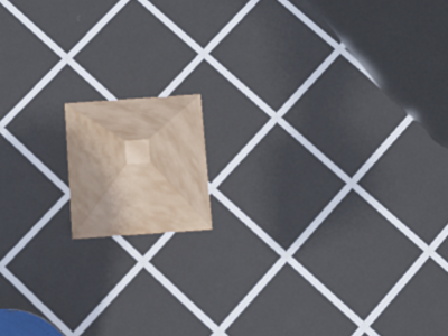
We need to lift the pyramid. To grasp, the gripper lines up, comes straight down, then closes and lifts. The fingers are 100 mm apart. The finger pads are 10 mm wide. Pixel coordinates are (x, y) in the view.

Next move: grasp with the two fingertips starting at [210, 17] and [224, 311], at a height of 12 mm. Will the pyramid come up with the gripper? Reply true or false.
false
